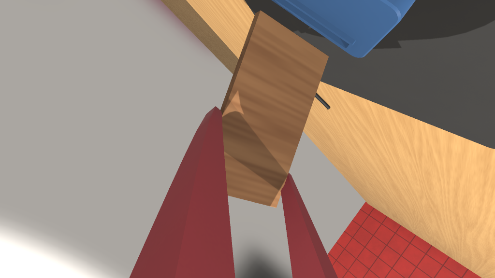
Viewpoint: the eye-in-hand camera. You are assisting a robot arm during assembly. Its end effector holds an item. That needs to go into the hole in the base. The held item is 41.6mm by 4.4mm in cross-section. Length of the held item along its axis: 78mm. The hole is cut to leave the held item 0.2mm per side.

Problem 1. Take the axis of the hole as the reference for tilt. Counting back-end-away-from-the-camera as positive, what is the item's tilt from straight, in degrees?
-3 degrees
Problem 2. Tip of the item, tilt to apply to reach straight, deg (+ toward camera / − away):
3°
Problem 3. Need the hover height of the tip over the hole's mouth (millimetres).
9.9 mm
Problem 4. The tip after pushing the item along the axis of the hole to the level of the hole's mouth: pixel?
(307, 18)
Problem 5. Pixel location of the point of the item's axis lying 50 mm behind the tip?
(258, 138)
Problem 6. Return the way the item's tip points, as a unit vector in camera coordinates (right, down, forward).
[0.33, -0.94, 0.05]
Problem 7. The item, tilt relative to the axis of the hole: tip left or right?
left
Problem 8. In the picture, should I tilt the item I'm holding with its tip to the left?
No
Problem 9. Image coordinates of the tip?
(294, 35)
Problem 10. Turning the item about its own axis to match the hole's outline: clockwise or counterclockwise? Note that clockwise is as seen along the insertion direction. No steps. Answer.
counterclockwise
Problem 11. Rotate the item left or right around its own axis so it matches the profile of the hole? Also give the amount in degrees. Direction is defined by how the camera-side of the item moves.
left, 32 deg
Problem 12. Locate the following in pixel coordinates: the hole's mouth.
(309, 20)
